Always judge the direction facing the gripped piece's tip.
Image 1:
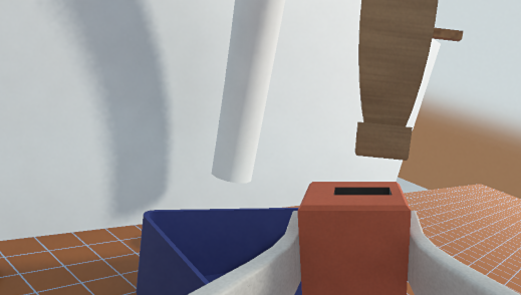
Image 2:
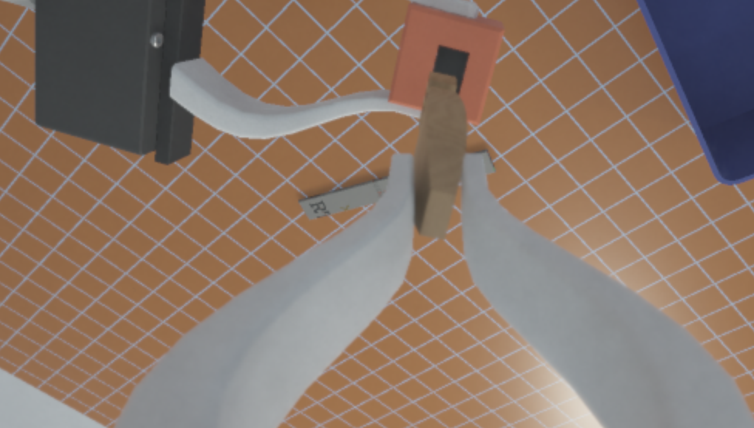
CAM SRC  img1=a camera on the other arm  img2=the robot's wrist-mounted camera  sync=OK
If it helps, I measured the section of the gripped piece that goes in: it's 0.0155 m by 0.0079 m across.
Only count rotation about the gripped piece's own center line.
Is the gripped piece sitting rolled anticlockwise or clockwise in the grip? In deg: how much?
Anticlockwise, 13°
